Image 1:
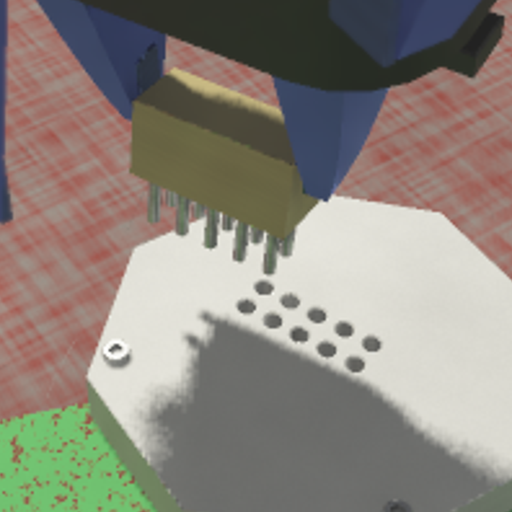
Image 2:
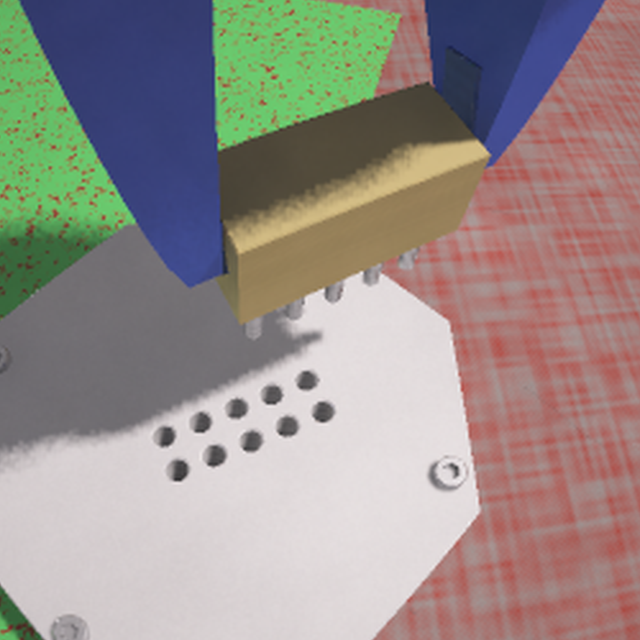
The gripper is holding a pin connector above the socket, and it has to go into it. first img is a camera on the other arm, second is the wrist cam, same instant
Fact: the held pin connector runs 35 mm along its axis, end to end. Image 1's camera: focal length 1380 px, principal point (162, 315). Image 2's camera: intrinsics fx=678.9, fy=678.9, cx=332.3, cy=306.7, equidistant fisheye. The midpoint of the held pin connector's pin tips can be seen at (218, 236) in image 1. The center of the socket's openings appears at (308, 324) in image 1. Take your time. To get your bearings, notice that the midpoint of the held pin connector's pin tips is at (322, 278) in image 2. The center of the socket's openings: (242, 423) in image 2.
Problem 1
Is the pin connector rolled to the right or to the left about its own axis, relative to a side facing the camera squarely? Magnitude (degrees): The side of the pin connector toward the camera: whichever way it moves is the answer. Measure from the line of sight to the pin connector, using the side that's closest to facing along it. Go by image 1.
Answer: left, 27°
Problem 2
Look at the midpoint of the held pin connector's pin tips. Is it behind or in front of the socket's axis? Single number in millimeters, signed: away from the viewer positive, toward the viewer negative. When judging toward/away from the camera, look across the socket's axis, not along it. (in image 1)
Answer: +3
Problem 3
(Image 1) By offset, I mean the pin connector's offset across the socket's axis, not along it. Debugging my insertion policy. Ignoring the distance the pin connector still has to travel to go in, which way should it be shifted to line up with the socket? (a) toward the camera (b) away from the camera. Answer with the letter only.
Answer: a
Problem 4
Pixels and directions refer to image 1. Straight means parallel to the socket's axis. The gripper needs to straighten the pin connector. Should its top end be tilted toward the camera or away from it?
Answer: toward
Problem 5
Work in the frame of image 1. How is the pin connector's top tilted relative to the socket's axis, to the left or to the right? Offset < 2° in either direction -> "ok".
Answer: right
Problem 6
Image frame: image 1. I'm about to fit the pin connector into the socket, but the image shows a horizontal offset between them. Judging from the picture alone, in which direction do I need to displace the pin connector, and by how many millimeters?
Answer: Right, 23 mm.
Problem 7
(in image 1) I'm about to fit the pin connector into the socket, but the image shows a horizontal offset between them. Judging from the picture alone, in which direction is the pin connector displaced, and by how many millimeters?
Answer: Left, 23 mm.
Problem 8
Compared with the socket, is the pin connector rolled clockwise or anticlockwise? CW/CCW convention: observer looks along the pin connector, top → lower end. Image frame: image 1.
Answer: anticlockwise
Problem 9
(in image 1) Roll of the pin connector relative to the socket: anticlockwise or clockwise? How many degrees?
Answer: anticlockwise, 4°
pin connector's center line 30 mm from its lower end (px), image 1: (229, 132)
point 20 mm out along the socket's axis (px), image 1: (314, 269)
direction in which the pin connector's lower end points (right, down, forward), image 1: [-0.05, 0.74, 0.67]
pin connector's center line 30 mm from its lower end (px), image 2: (340, 175)
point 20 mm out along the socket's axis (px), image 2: (234, 377)
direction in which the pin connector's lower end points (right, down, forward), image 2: [-0.10, 0.46, 0.88]
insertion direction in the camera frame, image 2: [-0.04, 0.56, 0.83]
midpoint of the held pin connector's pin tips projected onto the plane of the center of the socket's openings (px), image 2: (318, 351)
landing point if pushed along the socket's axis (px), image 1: (217, 309)
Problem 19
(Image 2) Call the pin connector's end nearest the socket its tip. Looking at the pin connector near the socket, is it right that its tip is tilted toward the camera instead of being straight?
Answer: No
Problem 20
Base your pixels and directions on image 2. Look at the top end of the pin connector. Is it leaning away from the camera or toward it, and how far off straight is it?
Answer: Toward the camera, 7 degrees
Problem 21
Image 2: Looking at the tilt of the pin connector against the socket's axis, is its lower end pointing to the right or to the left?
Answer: left
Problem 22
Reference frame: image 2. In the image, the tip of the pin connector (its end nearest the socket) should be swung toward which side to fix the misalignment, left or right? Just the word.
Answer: right
